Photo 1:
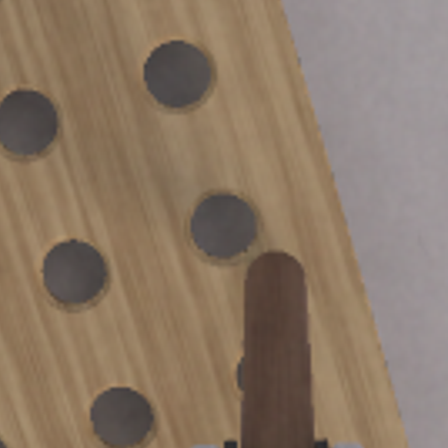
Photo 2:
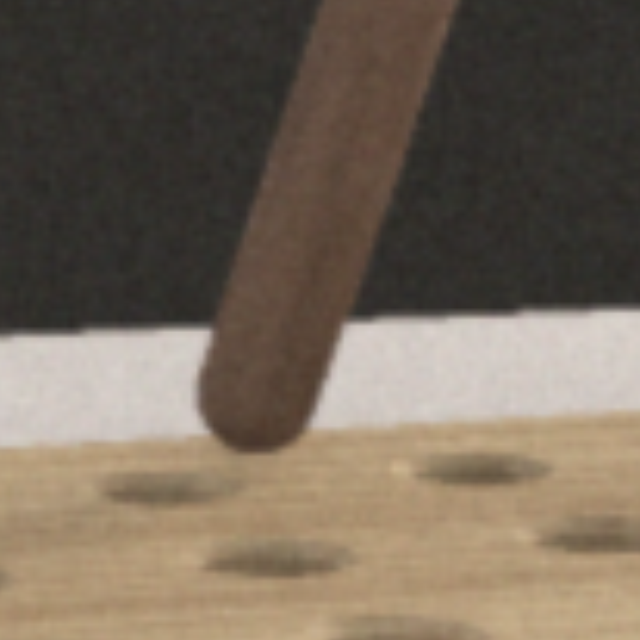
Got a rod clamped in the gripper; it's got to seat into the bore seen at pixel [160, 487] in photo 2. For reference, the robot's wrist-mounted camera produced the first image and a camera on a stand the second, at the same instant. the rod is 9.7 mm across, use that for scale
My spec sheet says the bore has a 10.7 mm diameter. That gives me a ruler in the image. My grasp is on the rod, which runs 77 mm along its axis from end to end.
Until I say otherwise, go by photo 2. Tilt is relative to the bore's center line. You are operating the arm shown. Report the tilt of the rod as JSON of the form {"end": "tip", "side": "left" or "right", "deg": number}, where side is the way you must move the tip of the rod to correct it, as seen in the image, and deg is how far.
{"end": "tip", "side": "right", "deg": 18}
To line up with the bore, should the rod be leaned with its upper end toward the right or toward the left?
Its upper end should be leaned toward the left.
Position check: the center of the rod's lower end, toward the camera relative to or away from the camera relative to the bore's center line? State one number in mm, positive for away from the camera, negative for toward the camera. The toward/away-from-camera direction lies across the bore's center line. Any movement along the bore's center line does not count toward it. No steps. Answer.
8.4
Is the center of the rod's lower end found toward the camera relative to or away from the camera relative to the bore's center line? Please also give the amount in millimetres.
8.4 mm away
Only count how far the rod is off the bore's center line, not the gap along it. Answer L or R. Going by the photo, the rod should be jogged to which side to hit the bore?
L
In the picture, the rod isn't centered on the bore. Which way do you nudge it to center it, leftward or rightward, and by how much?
Leftward, 5.9 mm
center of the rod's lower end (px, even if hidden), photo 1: (275, 267)
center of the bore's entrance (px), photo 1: (223, 227)
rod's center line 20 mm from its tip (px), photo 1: (276, 330)
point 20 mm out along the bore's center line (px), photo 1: (223, 246)
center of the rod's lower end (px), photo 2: (237, 449)
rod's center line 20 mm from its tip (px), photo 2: (319, 208)
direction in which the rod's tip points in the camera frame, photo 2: [-0.31, 0.94, 0.10]
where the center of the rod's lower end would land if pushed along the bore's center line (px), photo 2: (237, 466)
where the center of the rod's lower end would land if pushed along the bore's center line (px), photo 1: (275, 266)
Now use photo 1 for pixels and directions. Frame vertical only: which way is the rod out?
Toward the bottom
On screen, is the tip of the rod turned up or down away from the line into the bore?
up
